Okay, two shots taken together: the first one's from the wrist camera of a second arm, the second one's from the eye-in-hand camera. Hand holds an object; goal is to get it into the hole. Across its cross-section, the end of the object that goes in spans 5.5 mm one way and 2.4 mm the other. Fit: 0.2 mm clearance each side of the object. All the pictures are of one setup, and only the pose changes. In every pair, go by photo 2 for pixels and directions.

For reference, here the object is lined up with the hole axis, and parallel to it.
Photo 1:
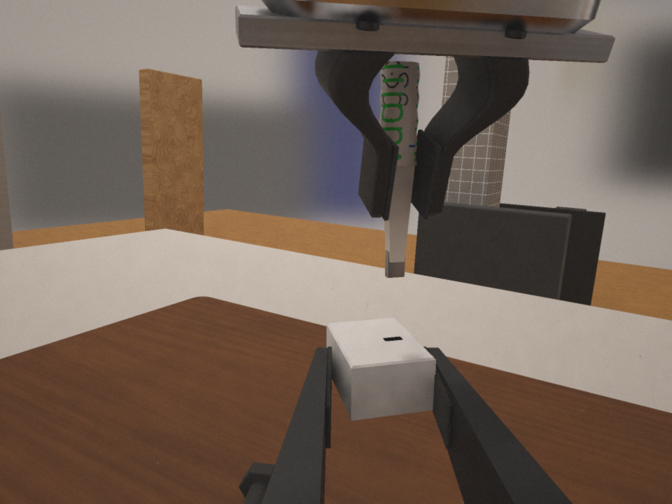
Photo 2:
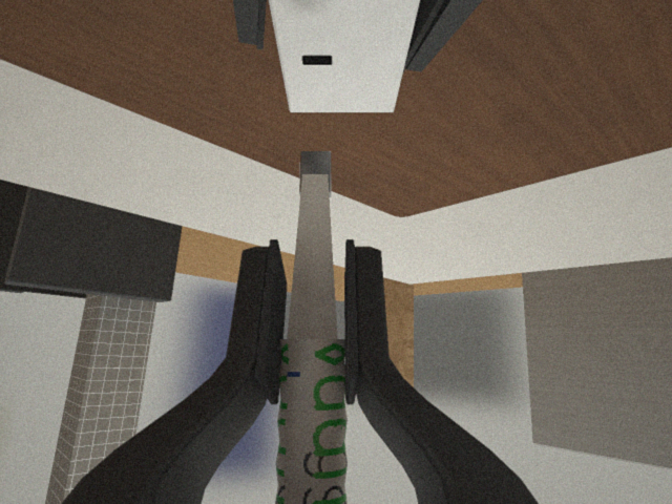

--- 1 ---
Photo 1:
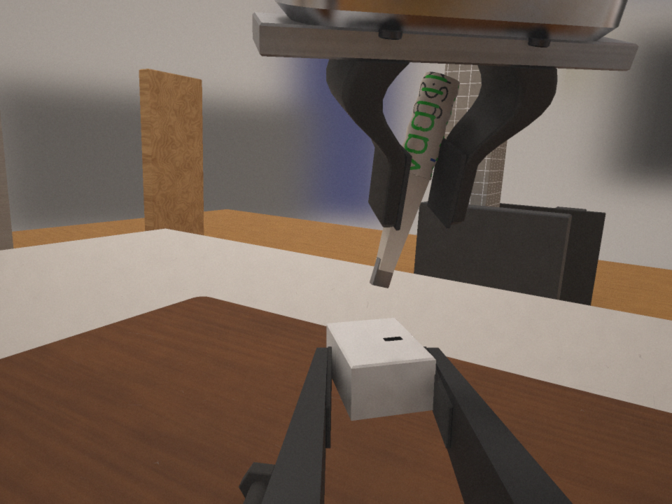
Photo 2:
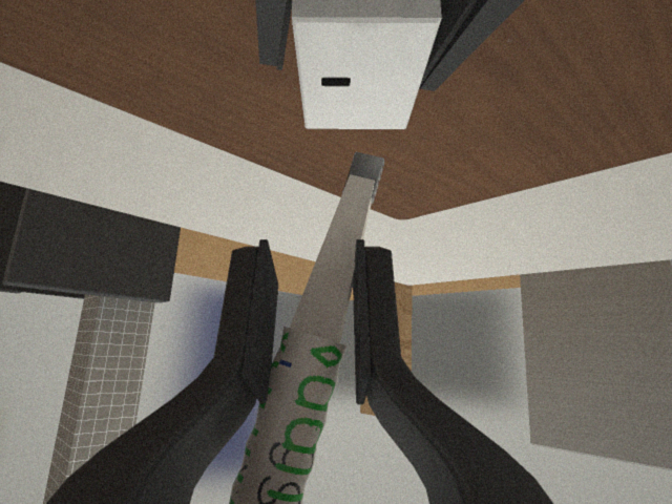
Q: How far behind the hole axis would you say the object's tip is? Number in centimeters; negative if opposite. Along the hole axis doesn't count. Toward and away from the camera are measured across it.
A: -0.3
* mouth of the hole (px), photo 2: x=335, y=81
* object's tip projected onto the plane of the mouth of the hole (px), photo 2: x=367, y=69
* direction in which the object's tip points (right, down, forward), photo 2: [0.29, -0.93, 0.23]
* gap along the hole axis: 1.8 cm

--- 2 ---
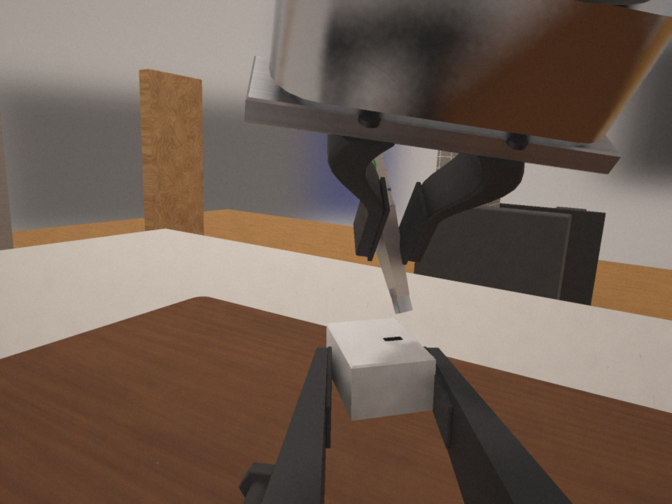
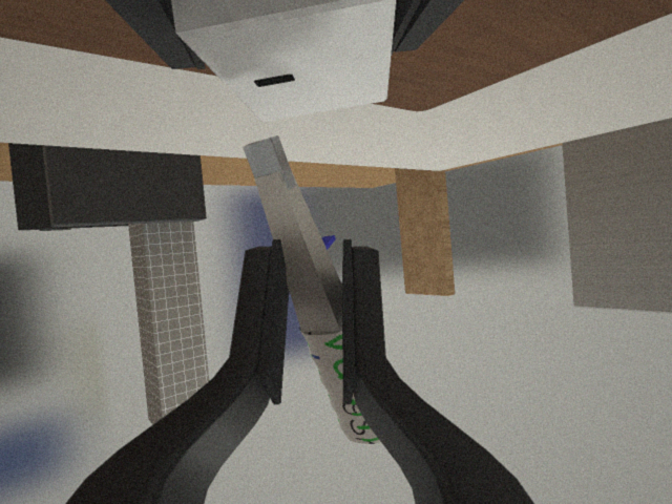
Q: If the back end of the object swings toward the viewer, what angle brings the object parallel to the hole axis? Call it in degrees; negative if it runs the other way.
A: 20
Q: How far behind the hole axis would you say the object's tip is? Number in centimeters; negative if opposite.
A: 0.1
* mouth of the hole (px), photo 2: x=274, y=80
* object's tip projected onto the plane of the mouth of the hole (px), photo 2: x=252, y=85
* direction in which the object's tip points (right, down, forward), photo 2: [-0.30, -0.88, -0.37]
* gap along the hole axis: 0.8 cm

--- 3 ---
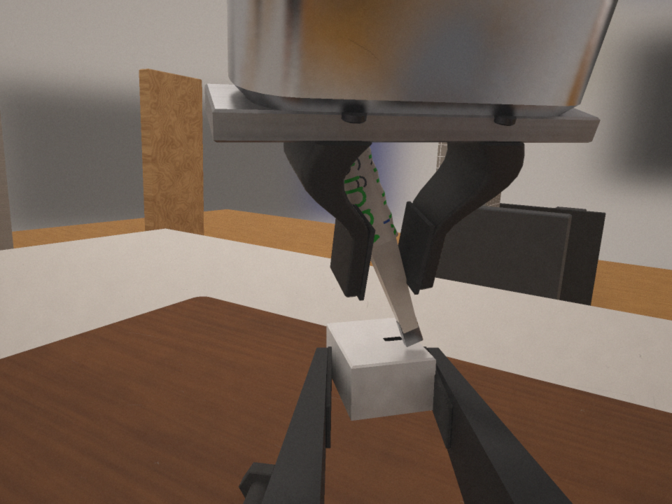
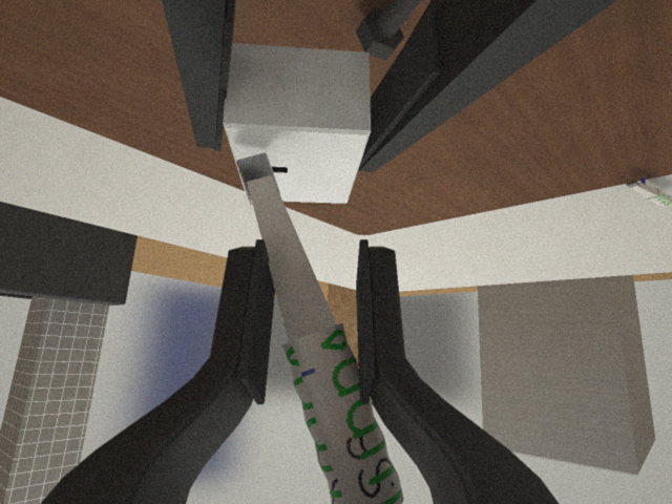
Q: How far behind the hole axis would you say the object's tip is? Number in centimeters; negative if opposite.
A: -0.8
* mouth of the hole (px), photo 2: x=273, y=169
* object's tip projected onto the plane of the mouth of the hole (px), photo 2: x=252, y=147
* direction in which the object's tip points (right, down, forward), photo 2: [-0.34, -0.92, 0.21]
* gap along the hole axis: 0.2 cm

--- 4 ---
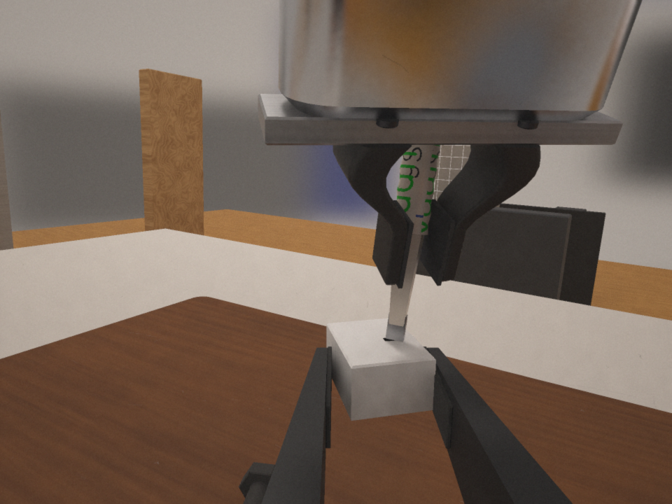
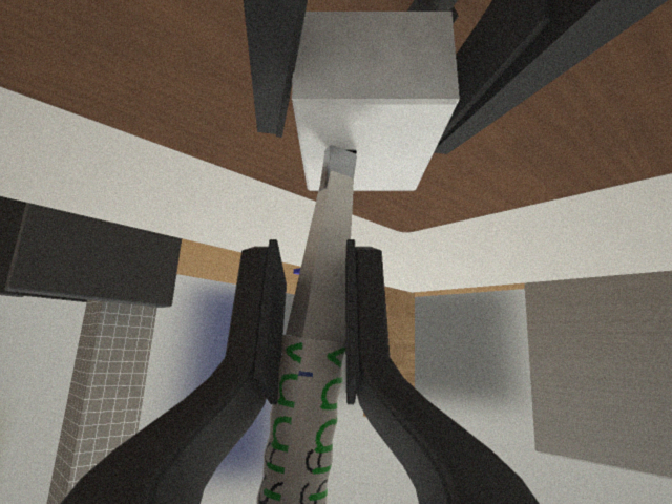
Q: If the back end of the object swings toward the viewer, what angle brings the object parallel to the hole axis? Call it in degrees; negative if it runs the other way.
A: 3
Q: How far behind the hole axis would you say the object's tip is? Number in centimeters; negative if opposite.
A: -0.2
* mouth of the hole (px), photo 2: x=340, y=153
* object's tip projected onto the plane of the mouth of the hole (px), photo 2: x=341, y=148
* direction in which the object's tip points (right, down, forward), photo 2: [0.13, -0.97, 0.19]
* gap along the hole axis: 0.1 cm

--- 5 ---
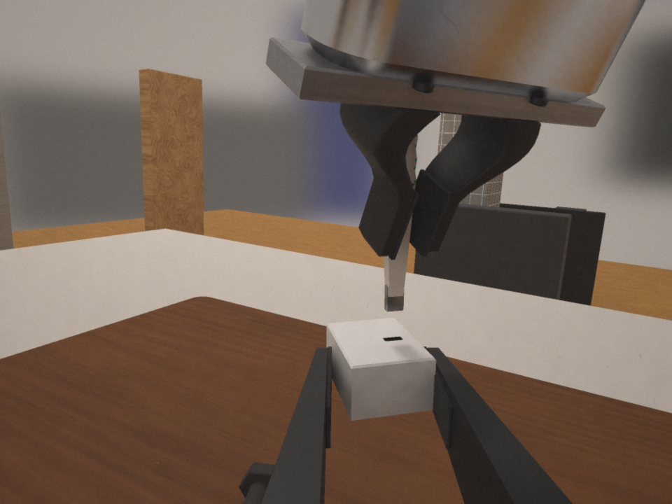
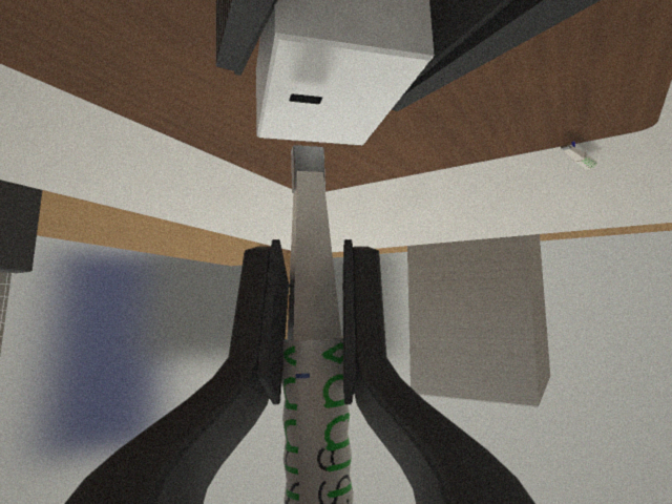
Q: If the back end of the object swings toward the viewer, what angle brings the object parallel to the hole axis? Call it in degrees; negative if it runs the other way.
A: 0
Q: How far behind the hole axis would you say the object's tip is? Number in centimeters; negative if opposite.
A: 0.0
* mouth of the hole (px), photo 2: x=305, y=99
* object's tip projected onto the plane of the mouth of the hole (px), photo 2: x=305, y=99
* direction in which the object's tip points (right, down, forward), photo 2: [-0.04, -0.99, 0.15]
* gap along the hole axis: 0.9 cm
